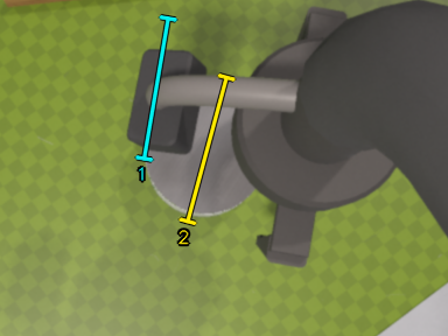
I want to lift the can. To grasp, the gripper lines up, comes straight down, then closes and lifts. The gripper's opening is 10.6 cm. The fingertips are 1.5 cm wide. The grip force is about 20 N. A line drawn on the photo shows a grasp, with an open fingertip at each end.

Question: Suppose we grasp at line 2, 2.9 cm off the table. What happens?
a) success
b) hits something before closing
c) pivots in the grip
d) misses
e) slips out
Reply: a
